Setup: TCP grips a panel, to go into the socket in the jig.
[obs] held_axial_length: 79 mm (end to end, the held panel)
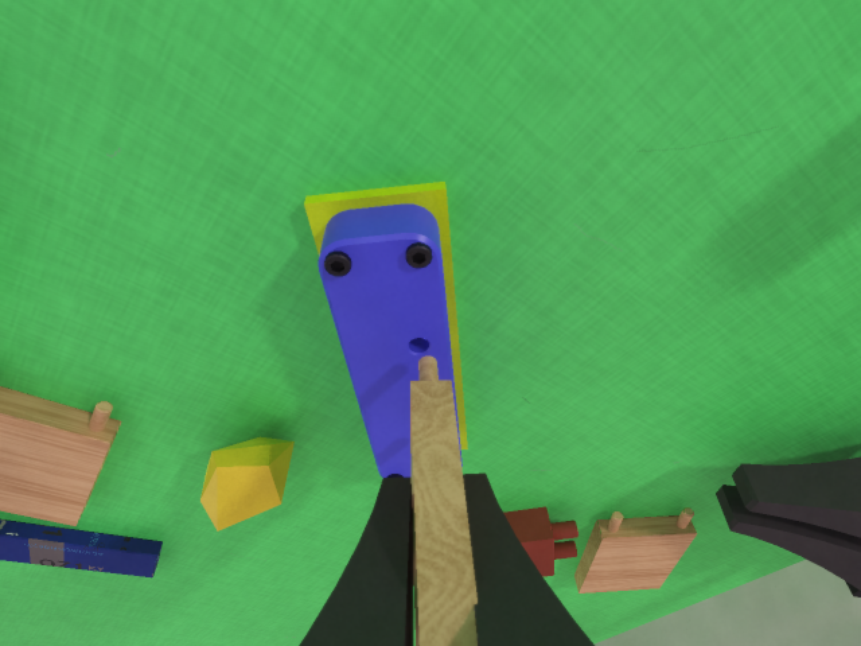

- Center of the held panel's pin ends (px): [426, 402]
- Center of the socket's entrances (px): [425, 388]
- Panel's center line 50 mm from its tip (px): [437, 575]
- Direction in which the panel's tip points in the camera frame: [-0.07, -0.66, 0.75]
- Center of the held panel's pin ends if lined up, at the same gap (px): [426, 402]
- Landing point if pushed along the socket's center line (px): [425, 388]
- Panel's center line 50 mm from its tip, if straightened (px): [435, 576]

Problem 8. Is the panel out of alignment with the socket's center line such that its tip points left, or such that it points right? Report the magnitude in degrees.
Left, 1 degree

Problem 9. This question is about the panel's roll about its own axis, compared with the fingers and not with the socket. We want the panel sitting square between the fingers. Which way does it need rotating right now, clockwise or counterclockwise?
It needs rotating counterclockwise, by 3°.

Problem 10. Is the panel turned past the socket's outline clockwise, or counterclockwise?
clockwise
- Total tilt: 1 degree
